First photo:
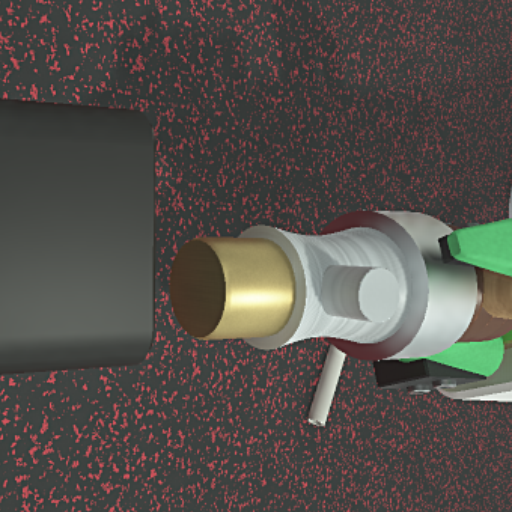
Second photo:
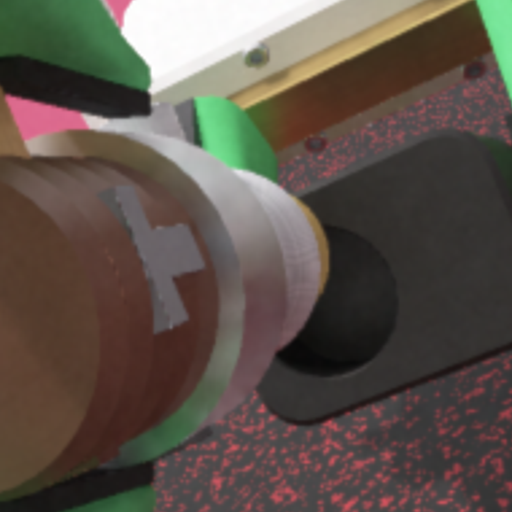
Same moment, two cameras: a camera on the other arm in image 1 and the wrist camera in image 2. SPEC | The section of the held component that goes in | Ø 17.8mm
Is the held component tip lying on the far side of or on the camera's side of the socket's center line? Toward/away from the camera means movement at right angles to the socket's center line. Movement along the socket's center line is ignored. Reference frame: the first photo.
camera's side

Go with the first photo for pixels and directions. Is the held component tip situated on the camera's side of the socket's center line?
yes

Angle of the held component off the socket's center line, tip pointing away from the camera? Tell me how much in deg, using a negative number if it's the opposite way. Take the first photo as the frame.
0

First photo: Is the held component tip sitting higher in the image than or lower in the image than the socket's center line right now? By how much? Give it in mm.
lower, 2 mm

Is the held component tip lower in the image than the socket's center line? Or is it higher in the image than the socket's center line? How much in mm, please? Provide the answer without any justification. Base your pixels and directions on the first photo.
lower, 2 mm

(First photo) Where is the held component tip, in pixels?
(195, 288)

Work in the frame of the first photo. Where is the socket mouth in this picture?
(114, 277)

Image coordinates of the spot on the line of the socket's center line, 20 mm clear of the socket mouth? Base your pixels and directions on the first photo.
(208, 275)

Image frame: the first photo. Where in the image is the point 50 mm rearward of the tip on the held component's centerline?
(408, 283)

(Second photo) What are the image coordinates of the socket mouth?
(322, 302)

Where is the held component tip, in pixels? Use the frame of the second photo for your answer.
(262, 258)

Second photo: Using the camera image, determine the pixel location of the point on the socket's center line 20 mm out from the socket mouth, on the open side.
(278, 321)

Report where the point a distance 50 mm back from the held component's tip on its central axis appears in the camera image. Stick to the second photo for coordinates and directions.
(79, 302)

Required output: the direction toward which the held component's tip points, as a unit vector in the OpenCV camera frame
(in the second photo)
[0.27, -0.09, 0.96]

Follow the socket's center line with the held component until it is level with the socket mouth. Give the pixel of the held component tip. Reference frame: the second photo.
(288, 252)

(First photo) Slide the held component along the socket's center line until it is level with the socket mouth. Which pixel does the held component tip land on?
(136, 289)

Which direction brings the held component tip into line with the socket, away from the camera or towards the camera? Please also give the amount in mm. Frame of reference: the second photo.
towards, 2 mm

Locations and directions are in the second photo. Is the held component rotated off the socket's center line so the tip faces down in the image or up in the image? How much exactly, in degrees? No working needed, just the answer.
0°
